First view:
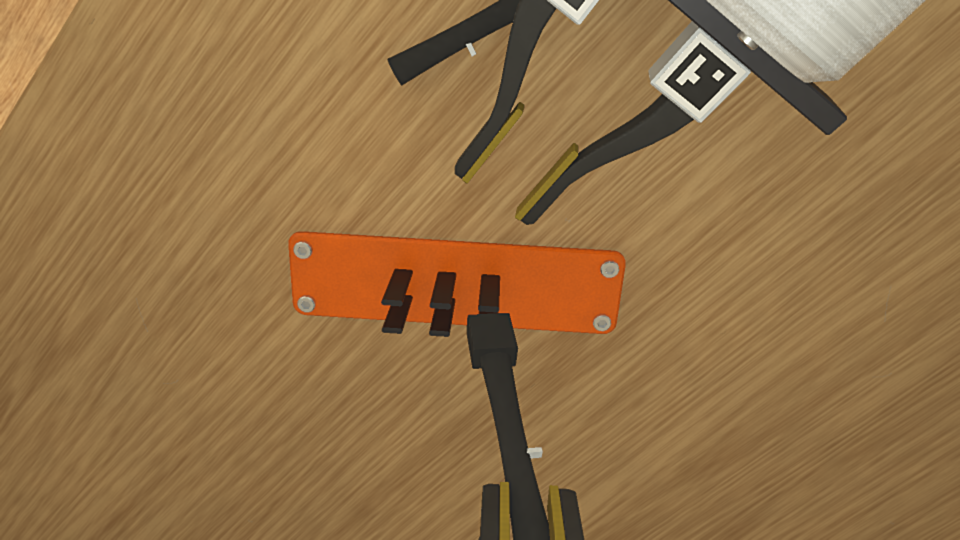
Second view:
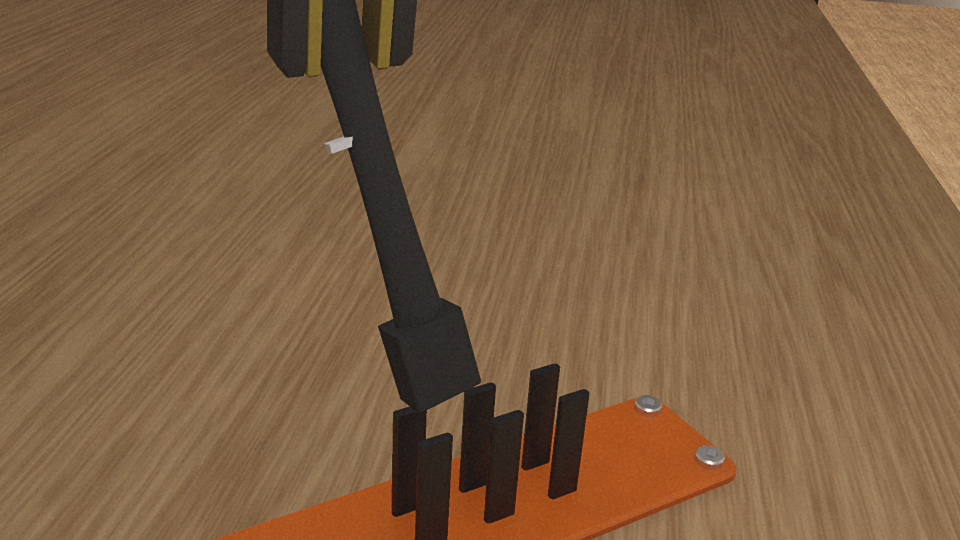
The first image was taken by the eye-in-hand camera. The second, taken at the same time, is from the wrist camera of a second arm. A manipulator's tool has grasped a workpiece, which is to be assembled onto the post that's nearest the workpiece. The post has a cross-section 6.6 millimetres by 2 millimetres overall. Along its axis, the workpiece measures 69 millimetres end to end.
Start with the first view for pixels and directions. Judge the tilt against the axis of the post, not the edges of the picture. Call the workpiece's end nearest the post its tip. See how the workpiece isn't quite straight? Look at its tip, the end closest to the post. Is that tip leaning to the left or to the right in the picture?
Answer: Left
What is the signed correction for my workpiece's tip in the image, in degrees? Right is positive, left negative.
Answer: 10.9°
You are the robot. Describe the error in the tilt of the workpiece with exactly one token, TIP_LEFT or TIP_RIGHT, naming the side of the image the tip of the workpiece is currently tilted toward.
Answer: TIP_LEFT
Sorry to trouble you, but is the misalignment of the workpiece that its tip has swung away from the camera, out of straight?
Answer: No
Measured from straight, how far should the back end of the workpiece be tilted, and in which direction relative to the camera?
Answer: 15.0°, toward the camera
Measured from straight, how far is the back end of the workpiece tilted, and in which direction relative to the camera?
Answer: 15.0°, away from the camera
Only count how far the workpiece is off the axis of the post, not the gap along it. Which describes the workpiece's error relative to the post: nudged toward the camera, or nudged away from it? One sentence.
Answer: It's nudged toward the camera.
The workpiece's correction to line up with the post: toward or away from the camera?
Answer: Away
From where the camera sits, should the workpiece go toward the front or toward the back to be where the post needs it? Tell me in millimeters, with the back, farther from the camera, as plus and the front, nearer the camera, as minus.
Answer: +1 mm
